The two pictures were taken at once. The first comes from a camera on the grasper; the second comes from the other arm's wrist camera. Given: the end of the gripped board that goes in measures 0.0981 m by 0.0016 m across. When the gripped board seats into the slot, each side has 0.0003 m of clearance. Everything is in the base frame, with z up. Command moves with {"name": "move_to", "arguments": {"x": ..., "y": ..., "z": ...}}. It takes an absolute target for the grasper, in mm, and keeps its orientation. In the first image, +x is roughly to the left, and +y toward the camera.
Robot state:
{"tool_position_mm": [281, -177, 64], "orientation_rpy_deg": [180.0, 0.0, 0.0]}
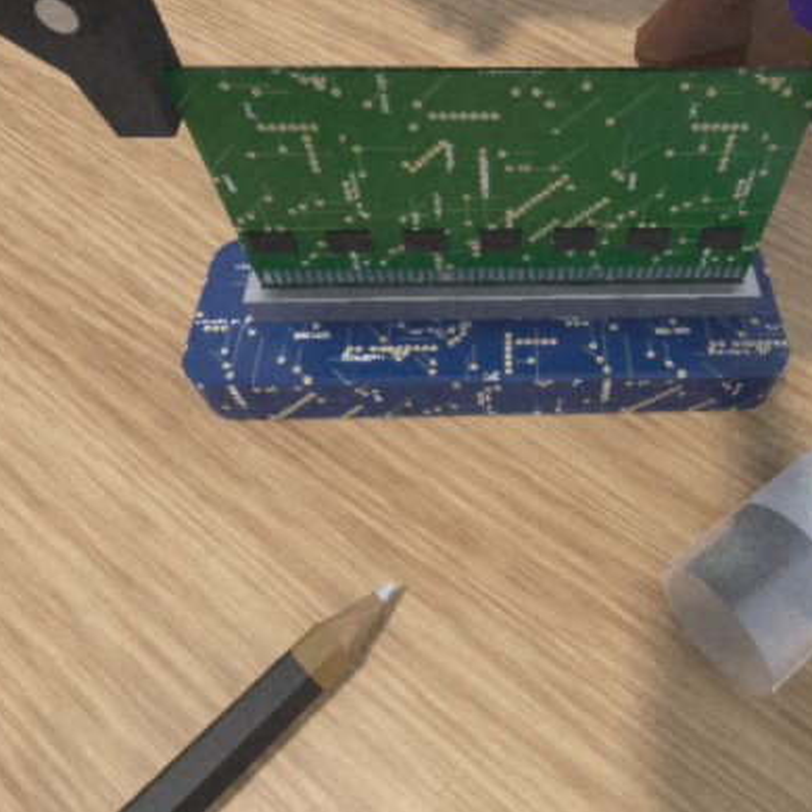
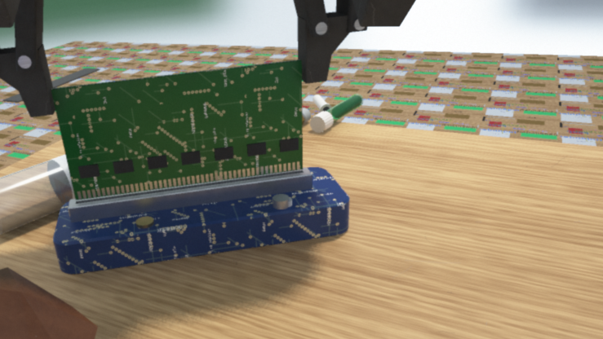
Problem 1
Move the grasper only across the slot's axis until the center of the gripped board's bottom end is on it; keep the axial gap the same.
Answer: {"name": "move_to", "arguments": {"x": 281, "y": -177, "z": 64}}
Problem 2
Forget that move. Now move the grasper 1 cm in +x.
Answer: {"name": "move_to", "arguments": {"x": 291, "y": -177, "z": 64}}
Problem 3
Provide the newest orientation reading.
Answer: [180.0, 0.0, 0.0]
